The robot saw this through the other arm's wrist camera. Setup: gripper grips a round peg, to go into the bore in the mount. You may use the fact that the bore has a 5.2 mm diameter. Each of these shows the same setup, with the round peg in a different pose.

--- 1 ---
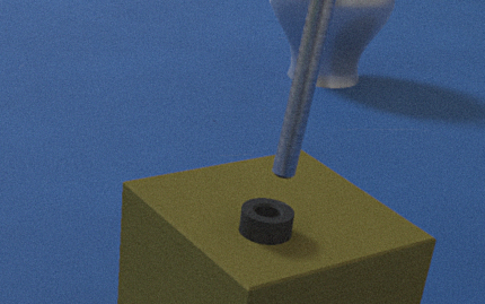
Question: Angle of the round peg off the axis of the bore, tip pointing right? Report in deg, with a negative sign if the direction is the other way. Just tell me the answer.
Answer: -4
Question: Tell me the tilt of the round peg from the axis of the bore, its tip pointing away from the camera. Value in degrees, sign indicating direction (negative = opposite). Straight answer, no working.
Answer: -7
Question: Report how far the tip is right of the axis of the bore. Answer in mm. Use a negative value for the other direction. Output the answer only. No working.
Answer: 1.9
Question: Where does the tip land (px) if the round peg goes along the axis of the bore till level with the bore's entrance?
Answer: (277, 215)

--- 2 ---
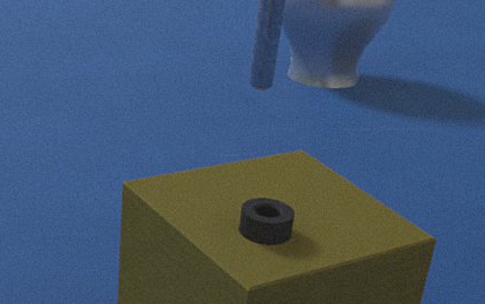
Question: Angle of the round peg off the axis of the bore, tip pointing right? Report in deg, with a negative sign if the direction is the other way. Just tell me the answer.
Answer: -1
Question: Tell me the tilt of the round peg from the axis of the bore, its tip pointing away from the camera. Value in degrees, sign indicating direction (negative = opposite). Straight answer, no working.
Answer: 7
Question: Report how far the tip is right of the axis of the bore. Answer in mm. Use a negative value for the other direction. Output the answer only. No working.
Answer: -4.6
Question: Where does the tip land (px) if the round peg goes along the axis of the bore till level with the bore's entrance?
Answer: (246, 202)

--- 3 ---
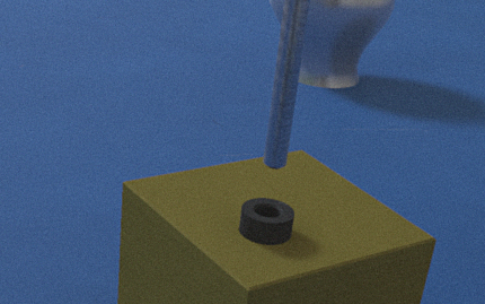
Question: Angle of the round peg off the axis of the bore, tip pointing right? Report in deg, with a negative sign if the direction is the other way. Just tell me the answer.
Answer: 0
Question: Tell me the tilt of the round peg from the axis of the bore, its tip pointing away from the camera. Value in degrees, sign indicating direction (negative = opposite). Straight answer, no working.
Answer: 0
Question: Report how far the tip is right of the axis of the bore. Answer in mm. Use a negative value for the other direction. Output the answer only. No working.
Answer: 0.0
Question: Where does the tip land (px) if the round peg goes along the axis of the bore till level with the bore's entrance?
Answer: (268, 210)

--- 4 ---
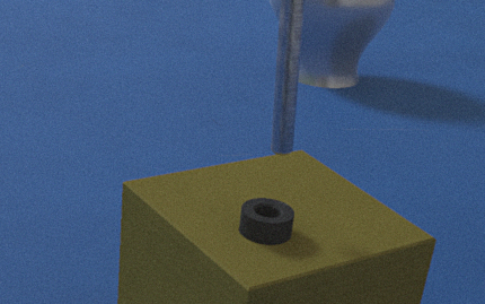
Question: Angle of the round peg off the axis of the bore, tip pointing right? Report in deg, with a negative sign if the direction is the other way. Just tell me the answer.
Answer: 4
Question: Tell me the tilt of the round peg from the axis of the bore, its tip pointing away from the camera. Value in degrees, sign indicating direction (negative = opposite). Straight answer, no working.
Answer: -3
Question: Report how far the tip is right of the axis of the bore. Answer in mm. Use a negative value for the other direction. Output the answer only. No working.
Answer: 1.1
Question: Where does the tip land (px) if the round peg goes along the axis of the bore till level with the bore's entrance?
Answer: (275, 193)
